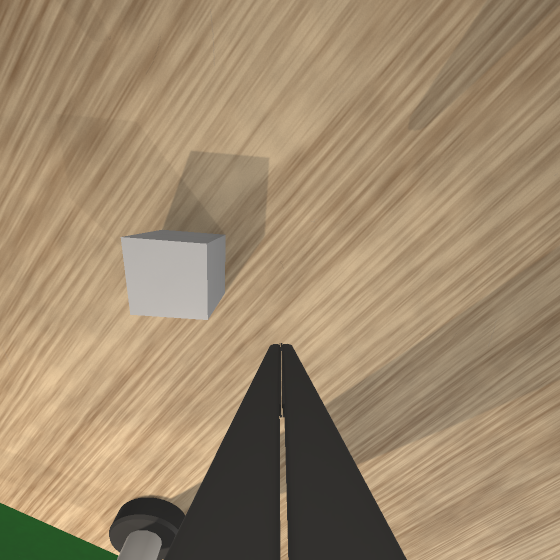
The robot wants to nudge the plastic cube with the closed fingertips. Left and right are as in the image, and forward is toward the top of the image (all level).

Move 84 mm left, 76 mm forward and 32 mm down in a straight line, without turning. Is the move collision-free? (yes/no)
yes
